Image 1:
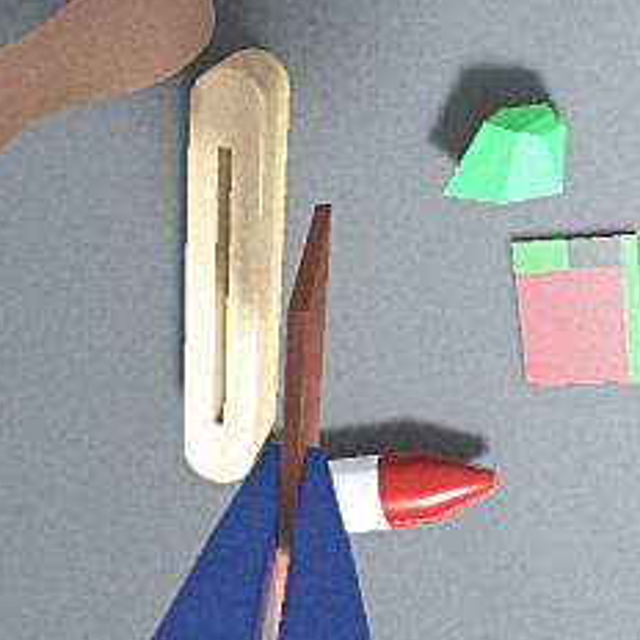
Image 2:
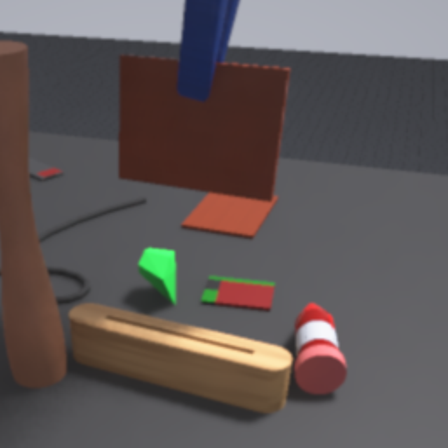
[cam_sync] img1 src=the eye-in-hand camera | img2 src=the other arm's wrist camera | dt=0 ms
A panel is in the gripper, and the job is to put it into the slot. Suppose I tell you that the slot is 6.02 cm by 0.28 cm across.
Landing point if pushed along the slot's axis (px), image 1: [363, 281]
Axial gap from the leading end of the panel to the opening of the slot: 44.4 mm

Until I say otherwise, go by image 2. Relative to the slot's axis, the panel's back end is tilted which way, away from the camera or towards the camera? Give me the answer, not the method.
Away
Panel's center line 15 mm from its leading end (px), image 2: [195, 146]
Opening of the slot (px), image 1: [221, 291]
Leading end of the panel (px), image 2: [192, 189]
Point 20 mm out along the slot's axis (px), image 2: [177, 286]
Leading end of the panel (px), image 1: [314, 381]
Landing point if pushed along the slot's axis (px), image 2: [190, 295]
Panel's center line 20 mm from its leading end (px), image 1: [302, 443]

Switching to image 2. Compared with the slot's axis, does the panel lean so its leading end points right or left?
Left

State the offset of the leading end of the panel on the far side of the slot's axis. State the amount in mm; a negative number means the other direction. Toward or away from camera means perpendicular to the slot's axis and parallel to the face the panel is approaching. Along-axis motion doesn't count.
+28.8

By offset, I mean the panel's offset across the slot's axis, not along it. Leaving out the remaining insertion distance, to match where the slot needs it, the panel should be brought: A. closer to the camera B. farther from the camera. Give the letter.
A
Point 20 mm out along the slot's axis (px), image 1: [190, 331]
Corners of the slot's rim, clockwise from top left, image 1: [217, 146], [232, 148], [224, 425], [211, 423]
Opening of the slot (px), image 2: [176, 334]
